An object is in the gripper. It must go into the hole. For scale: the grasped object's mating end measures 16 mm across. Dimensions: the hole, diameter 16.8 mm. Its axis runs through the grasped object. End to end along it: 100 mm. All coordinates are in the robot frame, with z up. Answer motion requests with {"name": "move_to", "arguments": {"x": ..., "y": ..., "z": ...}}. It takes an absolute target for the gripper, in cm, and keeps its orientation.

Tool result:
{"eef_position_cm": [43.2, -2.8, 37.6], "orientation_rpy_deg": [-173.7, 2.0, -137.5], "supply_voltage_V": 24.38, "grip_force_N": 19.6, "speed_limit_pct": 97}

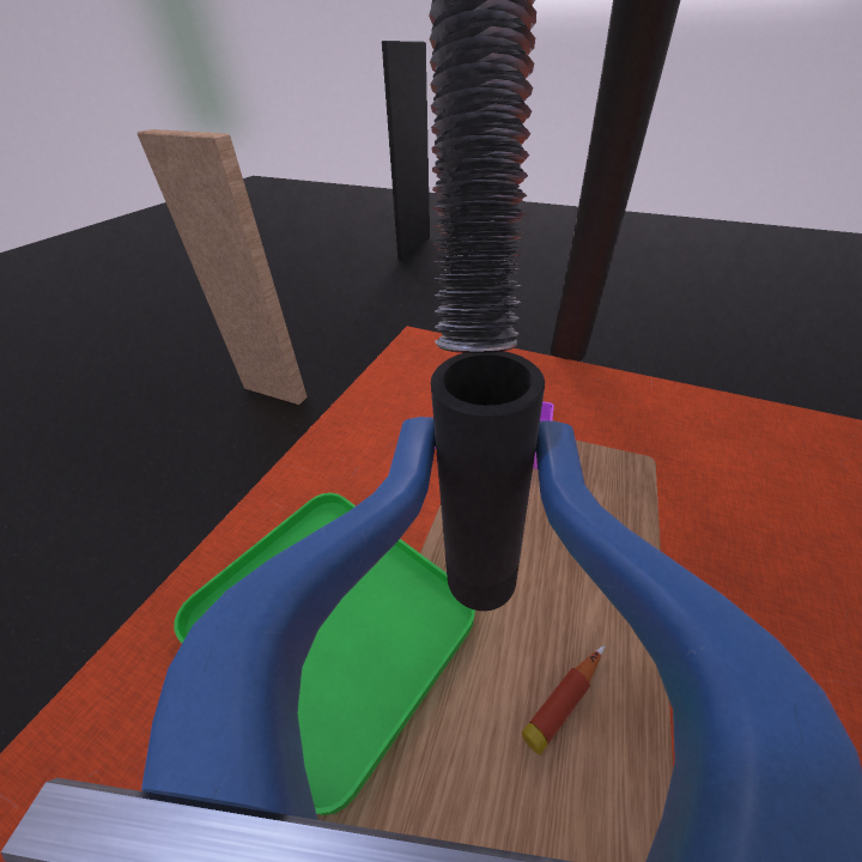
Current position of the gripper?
[43.2, -2.8, 37.6]

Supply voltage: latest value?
24.38 V

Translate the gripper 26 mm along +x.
{"name": "move_to", "arguments": {"x": 45.8, "y": -2.8, "z": 37.6}}
